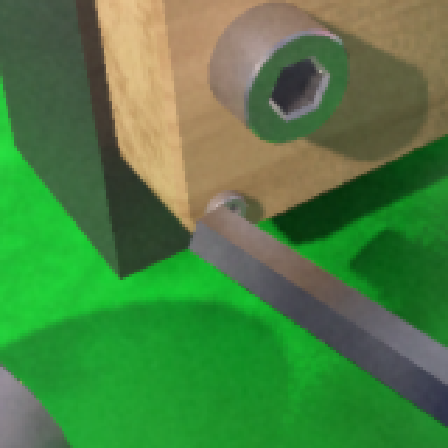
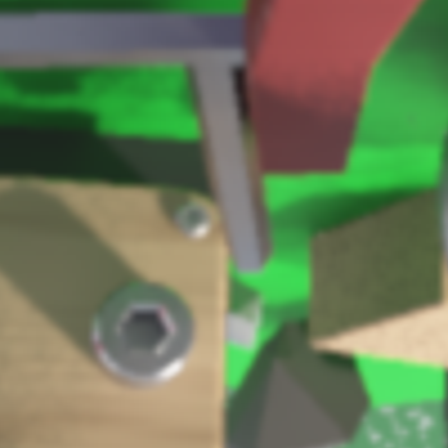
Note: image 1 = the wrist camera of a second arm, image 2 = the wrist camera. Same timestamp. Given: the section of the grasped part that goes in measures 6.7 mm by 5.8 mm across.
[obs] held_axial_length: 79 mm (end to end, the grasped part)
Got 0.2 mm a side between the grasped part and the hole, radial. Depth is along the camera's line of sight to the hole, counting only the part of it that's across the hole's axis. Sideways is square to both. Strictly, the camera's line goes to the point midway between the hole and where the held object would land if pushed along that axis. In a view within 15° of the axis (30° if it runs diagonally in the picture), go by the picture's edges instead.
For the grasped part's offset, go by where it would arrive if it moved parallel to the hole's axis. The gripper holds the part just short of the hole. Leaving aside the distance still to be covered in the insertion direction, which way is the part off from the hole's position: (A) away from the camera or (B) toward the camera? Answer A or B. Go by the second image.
A
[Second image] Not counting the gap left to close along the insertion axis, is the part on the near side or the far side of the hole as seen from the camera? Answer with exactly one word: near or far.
far
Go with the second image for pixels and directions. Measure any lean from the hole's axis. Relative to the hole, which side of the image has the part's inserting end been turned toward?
Right
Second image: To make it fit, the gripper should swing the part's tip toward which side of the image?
Left
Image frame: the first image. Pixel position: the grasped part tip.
[210, 230]
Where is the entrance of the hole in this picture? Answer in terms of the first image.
[299, 88]
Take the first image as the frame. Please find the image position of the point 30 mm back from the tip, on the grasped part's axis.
[417, 368]
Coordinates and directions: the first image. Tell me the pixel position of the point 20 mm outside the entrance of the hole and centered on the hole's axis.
[406, 178]
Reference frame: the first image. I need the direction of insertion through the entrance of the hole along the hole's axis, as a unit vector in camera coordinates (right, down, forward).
[-0.58, -0.39, 0.72]
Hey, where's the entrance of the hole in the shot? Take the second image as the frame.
[145, 329]
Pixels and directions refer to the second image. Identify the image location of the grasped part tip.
[250, 254]
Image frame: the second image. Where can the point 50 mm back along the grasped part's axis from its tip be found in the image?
[228, 129]
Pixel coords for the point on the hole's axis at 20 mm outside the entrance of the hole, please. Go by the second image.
[159, 295]
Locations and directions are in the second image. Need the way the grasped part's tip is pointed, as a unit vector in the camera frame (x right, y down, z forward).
[-0.02, 0.33, 0.95]
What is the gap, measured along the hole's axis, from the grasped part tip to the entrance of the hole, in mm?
3.1 mm
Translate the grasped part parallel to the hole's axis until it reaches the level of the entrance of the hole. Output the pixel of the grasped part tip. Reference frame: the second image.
[247, 260]
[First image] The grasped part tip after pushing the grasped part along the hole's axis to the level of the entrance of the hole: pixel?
[196, 216]
